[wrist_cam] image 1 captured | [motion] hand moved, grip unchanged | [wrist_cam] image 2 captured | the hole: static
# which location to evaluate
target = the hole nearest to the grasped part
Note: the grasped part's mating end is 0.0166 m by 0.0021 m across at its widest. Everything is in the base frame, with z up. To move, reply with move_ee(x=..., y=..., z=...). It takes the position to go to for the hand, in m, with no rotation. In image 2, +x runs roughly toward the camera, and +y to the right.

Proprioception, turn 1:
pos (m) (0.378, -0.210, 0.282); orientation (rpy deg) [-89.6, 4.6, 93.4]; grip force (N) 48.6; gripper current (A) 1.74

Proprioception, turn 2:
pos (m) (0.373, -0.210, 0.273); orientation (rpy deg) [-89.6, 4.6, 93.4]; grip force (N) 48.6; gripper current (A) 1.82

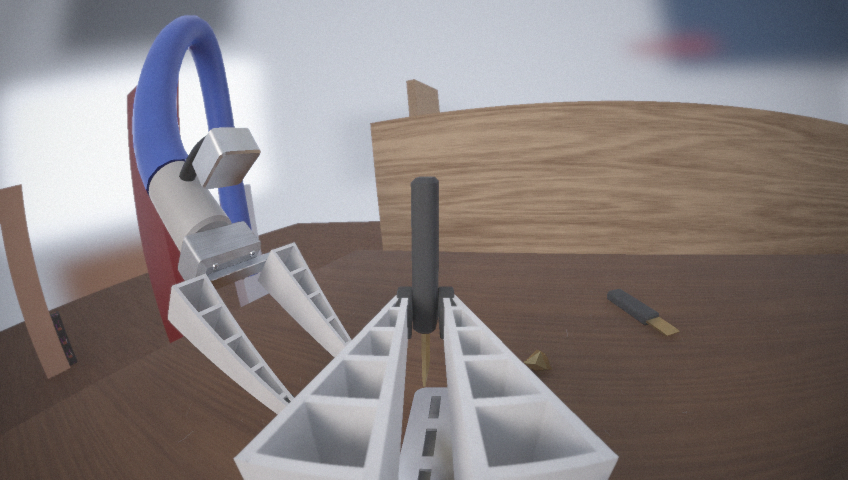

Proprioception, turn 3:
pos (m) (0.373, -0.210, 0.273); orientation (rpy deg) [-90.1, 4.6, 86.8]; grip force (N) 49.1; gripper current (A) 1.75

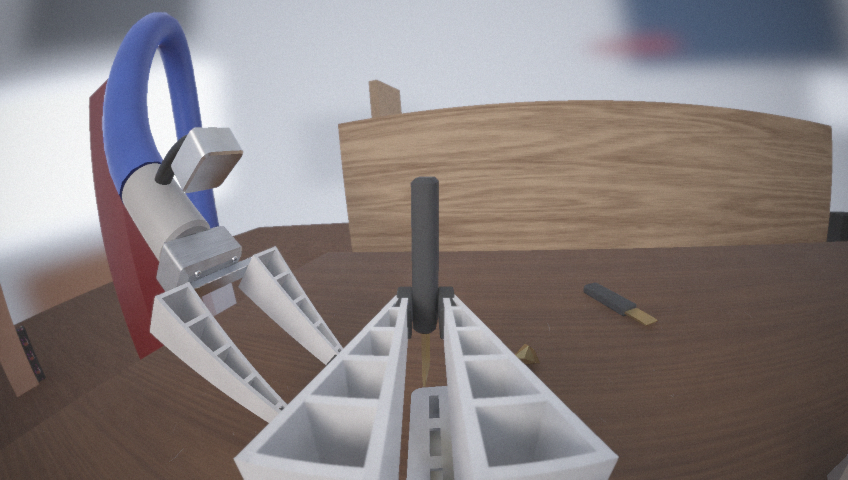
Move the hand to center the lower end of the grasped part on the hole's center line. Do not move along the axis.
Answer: move_ee(x=0.369, y=-0.207, z=0.273)
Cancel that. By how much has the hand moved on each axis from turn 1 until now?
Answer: (-0.005, 0.000, -0.009)
